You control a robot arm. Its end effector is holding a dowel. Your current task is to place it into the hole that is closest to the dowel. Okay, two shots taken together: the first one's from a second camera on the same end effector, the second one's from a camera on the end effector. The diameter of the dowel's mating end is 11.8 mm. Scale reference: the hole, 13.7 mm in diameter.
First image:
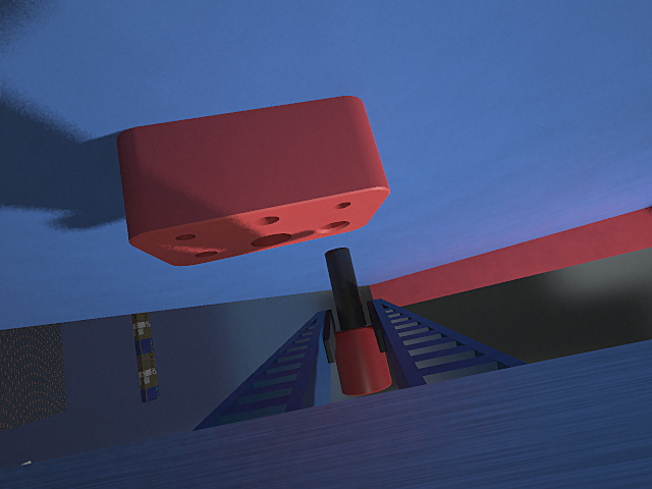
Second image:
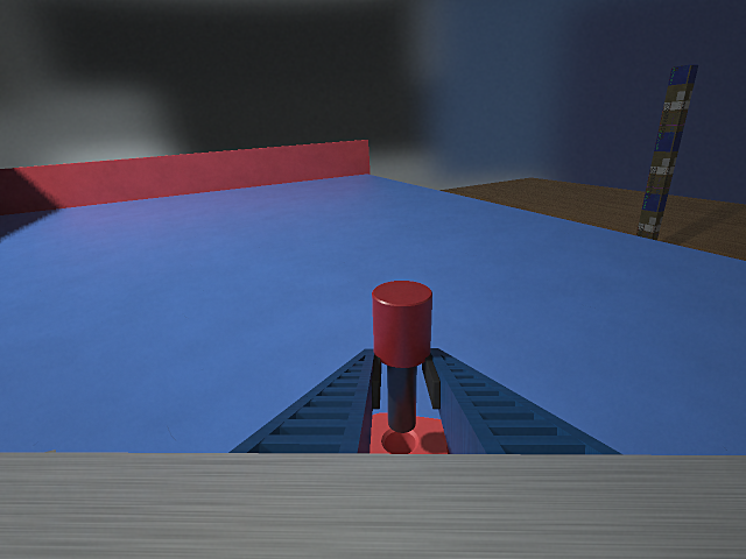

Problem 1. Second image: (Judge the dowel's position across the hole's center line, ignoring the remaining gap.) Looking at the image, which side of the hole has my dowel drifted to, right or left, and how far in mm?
Right, 1.1 mm

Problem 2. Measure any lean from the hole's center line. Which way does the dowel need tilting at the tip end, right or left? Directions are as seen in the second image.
Right

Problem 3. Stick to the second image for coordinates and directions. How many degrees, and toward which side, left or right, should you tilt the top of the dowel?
2 degrees, left

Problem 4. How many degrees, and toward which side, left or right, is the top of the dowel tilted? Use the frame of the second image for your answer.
2 degrees, right

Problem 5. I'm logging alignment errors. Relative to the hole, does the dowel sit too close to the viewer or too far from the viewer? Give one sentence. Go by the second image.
It sits too close to the viewer.

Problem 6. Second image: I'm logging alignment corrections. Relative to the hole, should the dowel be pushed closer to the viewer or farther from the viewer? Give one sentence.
It should be pushed farther from the viewer.
